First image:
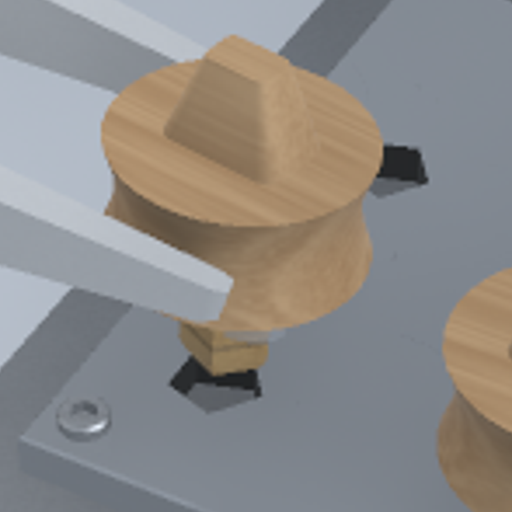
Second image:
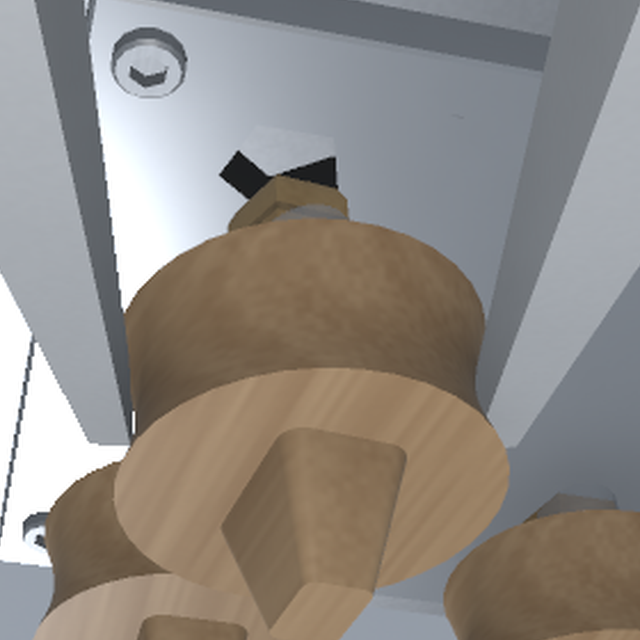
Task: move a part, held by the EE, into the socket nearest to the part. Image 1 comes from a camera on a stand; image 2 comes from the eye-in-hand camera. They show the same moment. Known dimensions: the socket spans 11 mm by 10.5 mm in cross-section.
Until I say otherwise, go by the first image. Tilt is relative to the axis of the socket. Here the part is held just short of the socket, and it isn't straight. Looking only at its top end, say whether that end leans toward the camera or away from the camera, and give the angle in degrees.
Away from the camera, 2.0°
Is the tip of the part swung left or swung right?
It's swung left.
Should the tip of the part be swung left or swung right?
It should be swung right.
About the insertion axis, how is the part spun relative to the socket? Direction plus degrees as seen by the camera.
CW 8.5°
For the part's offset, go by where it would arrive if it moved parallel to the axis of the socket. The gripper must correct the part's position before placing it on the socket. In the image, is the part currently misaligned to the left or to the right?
To the right
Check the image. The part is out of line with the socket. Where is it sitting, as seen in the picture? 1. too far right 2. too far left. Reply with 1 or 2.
1
